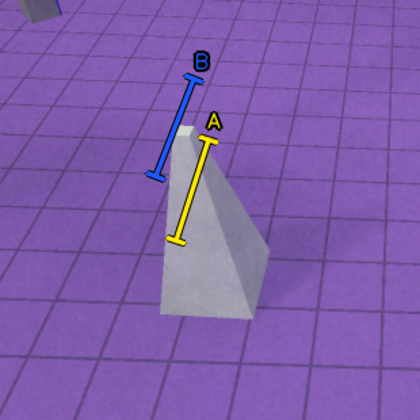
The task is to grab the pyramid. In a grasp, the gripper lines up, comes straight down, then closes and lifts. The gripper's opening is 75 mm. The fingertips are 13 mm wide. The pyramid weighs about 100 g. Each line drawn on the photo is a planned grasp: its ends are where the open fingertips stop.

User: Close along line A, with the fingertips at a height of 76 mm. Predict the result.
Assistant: It's held firmly, and lifts cleanly.
